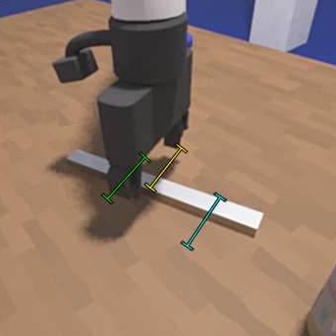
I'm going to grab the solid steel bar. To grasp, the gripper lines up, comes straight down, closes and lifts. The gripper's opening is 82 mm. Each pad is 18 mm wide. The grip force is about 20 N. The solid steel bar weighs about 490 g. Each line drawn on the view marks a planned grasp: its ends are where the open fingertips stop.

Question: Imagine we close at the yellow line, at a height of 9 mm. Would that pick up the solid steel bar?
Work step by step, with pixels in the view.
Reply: Open fingertips: (150, 187) and (181, 148)
Way in: a finger hits the solid steel bar at (143, 183).
Answer: No
